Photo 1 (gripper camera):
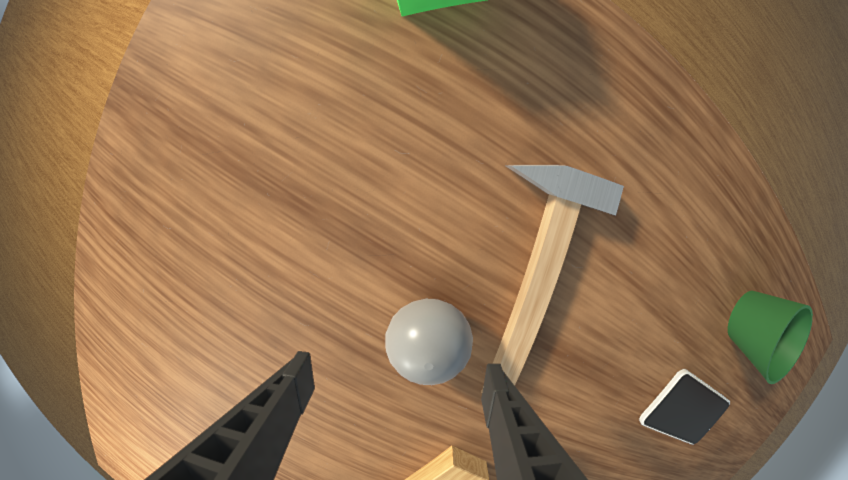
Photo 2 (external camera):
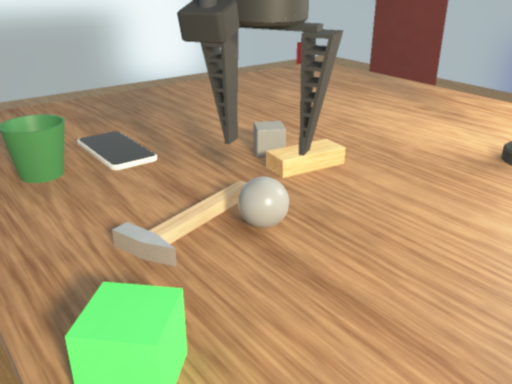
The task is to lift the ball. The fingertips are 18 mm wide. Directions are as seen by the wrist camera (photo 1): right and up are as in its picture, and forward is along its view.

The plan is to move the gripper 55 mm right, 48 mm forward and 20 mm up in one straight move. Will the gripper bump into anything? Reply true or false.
false

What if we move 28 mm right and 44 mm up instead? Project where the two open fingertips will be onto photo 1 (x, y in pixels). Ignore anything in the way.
[373, 275] and [551, 282]

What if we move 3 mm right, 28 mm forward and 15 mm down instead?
[337, 377] and [480, 386]
